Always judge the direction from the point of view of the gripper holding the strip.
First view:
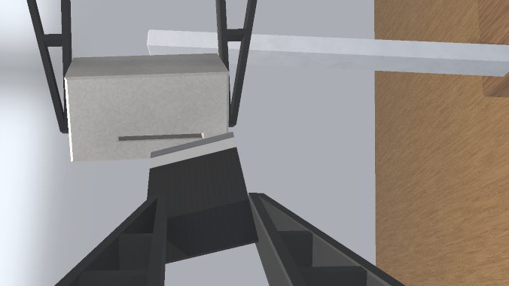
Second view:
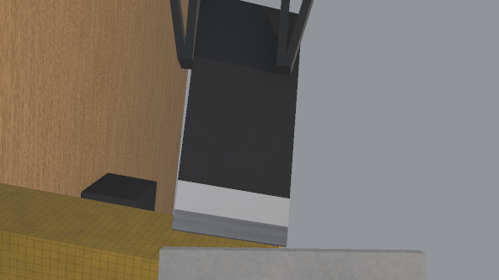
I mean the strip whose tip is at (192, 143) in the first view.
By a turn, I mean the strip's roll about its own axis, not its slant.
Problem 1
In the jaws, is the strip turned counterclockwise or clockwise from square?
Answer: Counterclockwise
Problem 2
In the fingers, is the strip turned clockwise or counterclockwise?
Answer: Counterclockwise
